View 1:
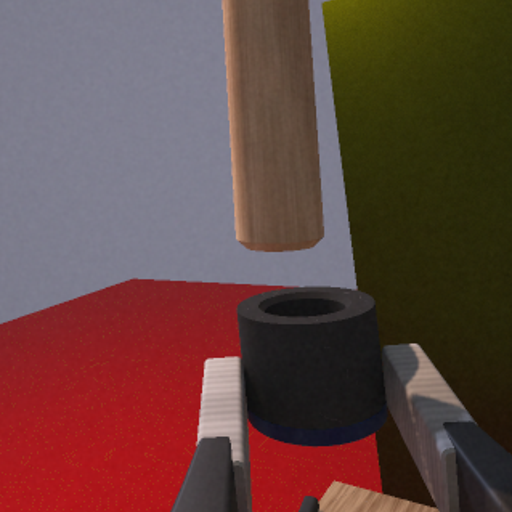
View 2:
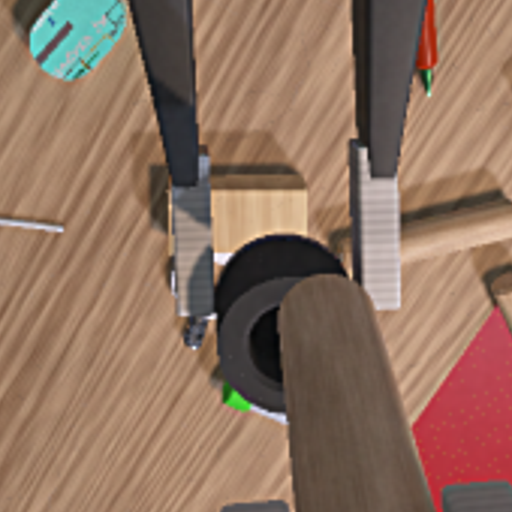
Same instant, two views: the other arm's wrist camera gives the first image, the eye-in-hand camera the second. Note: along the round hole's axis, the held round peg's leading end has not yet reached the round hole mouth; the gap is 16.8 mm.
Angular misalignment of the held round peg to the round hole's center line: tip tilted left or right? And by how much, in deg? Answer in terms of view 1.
Left, 2°
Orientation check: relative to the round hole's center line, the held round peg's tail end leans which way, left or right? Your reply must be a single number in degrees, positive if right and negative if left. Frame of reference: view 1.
2
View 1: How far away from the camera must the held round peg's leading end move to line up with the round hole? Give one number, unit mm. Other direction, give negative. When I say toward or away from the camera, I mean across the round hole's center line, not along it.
16
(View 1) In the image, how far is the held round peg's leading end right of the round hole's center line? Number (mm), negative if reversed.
-4
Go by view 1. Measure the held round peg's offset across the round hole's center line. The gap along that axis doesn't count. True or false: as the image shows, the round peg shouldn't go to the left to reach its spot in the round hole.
True
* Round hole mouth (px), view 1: (304, 303)
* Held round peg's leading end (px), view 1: (280, 245)
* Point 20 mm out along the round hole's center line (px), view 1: (295, 220)
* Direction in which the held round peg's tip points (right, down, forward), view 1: [0.05, 1.00, -0.05]
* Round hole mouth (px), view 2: (293, 347)
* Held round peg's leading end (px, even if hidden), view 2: (326, 314)
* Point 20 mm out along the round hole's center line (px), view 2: (303, 395)
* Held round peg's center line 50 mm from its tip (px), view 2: (354, 464)
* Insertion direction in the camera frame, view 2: [0.04, -0.26, 0.97]
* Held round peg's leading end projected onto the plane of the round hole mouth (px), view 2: (316, 279)
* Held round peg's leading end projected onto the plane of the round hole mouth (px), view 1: (288, 324)
